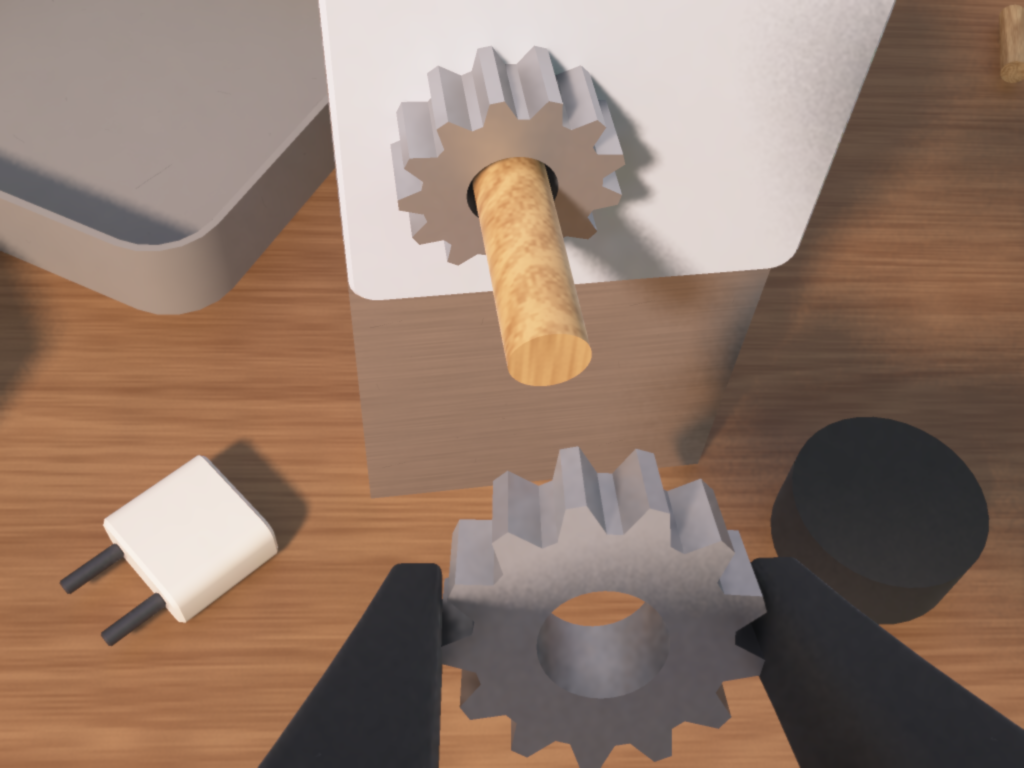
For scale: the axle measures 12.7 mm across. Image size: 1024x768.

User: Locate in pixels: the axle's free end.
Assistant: [549, 360]

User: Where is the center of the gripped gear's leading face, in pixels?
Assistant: [594, 577]

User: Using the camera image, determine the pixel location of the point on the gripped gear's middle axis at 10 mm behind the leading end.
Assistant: [600, 625]

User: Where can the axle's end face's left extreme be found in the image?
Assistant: [508, 369]

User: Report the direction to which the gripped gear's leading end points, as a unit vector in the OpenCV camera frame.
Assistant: [-0.01, -0.42, 0.91]

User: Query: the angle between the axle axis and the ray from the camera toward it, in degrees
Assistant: 54

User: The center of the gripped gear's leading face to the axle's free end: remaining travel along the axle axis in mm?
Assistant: 35 mm

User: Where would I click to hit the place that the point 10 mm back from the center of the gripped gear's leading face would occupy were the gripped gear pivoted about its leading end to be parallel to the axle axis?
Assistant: [610, 650]

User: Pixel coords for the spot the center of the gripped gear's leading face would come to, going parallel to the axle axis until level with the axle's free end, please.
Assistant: [547, 361]

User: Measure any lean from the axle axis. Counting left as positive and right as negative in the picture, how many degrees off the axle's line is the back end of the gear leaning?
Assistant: 3°

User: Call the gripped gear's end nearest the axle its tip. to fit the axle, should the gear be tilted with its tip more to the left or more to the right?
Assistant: left

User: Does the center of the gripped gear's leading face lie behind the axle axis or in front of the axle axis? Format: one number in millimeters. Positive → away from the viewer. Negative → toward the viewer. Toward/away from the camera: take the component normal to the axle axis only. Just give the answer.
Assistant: 0

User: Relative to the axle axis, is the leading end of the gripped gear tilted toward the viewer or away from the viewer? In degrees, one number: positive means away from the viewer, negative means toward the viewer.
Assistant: 30
